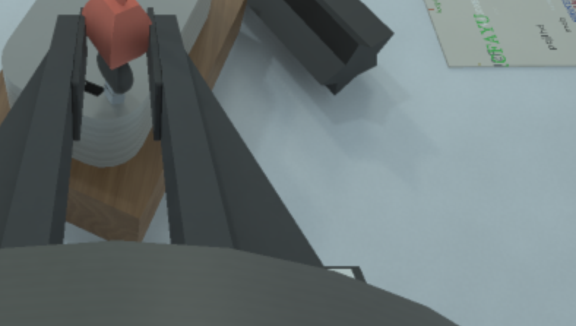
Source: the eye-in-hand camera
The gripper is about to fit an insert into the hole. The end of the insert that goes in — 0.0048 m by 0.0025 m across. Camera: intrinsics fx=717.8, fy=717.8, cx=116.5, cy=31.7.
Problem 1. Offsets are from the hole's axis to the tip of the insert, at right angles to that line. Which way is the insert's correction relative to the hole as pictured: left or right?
Left

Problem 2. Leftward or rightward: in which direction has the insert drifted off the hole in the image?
Rightward

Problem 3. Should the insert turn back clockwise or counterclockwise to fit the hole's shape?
counterclockwise

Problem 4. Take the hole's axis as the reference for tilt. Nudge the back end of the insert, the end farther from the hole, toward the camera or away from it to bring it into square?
Toward the camera

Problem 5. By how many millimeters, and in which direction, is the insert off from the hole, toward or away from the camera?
2 mm toward the camera
